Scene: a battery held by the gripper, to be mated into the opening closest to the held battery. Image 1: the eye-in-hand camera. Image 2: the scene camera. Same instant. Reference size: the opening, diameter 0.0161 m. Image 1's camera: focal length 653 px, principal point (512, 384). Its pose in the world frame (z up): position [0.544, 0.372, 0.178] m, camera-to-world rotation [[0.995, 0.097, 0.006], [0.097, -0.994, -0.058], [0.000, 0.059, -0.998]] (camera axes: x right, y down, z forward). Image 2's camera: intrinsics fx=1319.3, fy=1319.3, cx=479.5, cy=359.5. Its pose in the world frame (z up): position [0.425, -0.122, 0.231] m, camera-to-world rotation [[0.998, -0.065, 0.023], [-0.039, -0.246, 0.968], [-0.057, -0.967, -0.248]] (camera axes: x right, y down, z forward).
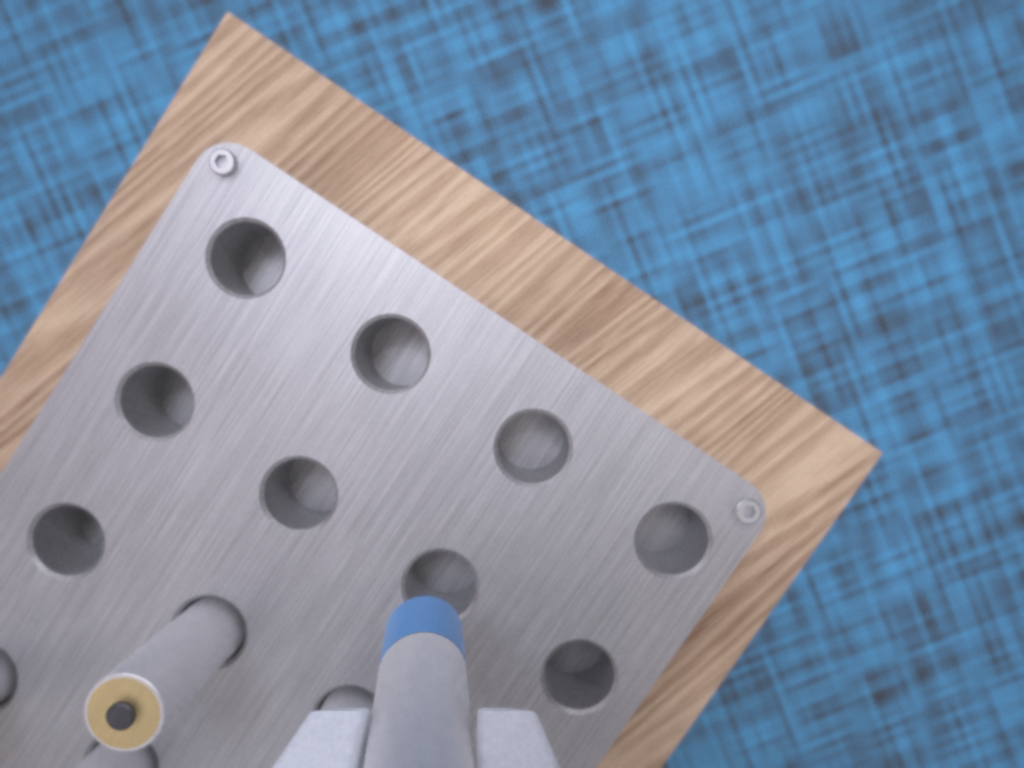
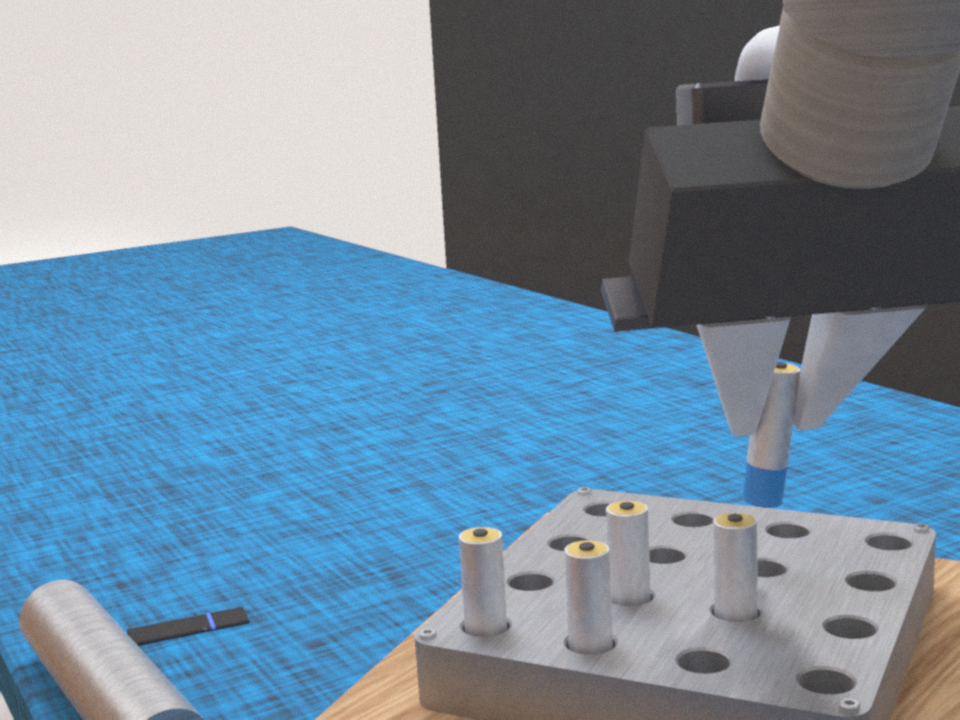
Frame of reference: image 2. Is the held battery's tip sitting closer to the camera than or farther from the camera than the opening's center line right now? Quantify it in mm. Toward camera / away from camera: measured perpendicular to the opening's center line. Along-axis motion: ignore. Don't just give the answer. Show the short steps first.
Image 2: leading end at (762, 501), opening at (763, 567)
Image 1: leading end at (424, 632), opening at (440, 586)
Let g be the gap along the axis, d the offset away from image 2's camera, and s the offset to the right in image 2
s ≈ -0.5 mm
In image 2 it looks 23.3 mm out along the axis: 0.92 g + 0.4 d = 23.3
In image 1 it looks 8.5 mm out along the axis: 0.37 g - 0.93 d + 0.05 s = 8.5
Solving: g = 25.0 mm, d = 0.8 mm
Answer: farther, 0.8 mm
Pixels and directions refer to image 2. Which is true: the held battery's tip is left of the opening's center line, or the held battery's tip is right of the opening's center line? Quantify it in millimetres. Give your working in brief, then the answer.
Leading end at (762, 501), opening at (763, 567)
Gap along the axis ≈ 25.1 mm
Pushed straight in, it lands at (762, 566)
Its miss has a component of 1.4 px left
Scale that way ≈ 2.83 px/mm
Offset = 1.4 / 2.83 = 0.5 mm
Answer: left, 0.5 mm
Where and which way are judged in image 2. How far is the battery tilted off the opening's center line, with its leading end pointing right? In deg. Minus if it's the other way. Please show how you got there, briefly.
Leading end at (762, 501)
50 mm back along its center line: (779, 366)
If it were straight, that would be at (761, 365)
The difference has a component of 18.1 px right
At about 2.95 px/mm, that's 18.1 / 2.95 = 6.1 mm
Its tail end leans asin(6.1 / 50) = 7° that way, so its leading end points left
Answer: -7
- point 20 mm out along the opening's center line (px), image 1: (428, 624)
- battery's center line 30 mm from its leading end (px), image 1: (420, 732)
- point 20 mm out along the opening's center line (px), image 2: (763, 515)
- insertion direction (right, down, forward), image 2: [0.06, 0.97, 0.25]
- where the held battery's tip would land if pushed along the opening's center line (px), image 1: (439, 583)
